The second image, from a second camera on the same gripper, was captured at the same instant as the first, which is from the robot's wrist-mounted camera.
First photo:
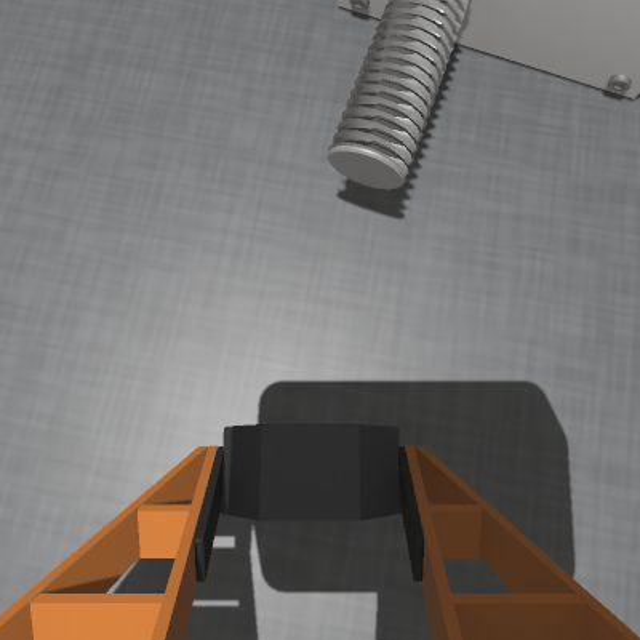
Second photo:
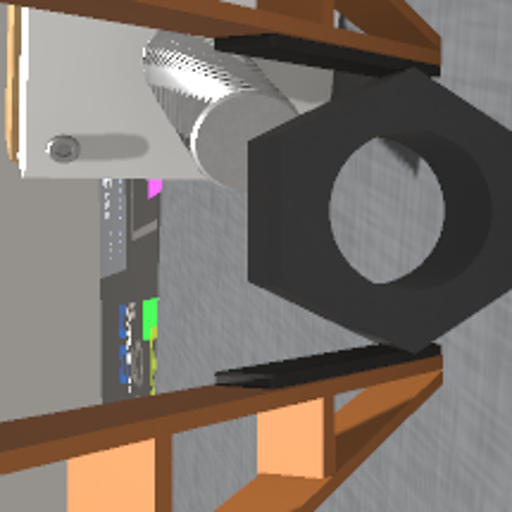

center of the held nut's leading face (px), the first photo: (311, 426)
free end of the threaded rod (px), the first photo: (365, 170)
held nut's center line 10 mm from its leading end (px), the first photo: (311, 489)
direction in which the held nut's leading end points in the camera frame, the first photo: [0.00, -0.95, 0.32]
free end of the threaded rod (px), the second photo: (251, 143)
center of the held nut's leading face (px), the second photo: (371, 210)
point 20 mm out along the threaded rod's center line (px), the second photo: (286, 188)
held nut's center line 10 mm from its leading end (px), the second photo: (402, 210)
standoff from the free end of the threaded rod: 46 mm
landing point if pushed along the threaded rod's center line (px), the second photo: (274, 100)
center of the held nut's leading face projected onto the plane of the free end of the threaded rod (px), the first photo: (396, 186)

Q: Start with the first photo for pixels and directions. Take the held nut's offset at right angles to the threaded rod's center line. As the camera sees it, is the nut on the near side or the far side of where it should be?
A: the far side

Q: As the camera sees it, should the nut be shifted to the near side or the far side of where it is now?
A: the near side

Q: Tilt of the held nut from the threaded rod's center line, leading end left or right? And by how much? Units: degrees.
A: left, 20.3°

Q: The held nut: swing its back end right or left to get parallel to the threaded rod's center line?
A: left

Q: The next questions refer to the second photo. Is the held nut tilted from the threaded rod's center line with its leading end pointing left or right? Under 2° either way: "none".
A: left

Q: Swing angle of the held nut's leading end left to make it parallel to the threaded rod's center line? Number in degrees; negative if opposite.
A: -5.4
